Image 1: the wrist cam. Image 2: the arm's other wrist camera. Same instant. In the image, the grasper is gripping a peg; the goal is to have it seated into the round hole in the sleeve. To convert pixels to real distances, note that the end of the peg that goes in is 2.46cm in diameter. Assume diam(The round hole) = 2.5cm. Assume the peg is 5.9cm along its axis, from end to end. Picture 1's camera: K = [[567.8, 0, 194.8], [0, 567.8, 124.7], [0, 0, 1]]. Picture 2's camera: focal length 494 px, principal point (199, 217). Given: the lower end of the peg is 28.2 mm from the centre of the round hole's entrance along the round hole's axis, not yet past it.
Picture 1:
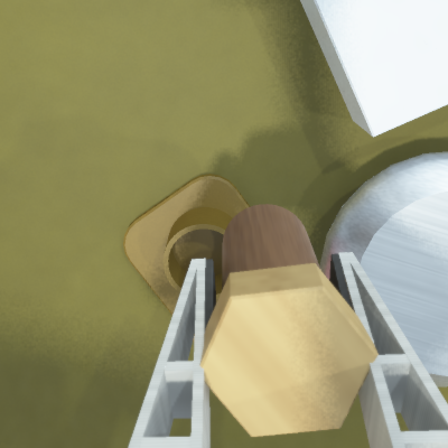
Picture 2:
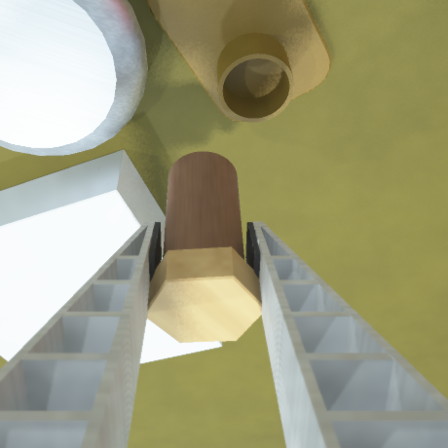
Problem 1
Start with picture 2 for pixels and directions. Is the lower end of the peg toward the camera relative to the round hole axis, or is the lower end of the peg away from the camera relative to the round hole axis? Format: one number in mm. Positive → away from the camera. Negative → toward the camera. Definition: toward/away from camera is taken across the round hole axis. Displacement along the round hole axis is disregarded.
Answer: 16.0

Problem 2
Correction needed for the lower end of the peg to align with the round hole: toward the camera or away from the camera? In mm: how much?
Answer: Toward, 16.0 mm

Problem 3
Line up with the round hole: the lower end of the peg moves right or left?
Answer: Right

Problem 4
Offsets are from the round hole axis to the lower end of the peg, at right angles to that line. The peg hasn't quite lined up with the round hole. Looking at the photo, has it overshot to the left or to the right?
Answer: It has overshot to the left.

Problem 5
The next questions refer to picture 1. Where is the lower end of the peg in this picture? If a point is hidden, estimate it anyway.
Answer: (264, 242)

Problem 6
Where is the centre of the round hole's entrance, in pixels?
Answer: (204, 263)

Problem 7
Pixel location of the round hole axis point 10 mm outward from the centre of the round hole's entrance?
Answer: (202, 276)

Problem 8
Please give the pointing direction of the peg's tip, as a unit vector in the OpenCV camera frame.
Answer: [0.05, -0.19, 0.98]

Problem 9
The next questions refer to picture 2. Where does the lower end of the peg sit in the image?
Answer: (202, 175)

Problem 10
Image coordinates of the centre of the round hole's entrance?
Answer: (256, 89)

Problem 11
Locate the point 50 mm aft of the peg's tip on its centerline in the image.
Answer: (203, 286)

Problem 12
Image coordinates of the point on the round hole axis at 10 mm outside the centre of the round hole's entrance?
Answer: (258, 104)

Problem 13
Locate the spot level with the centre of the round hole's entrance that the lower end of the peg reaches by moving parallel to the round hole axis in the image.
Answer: (202, 131)

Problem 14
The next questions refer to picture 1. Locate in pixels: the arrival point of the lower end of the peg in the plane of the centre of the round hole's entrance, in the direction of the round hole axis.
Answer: (259, 209)
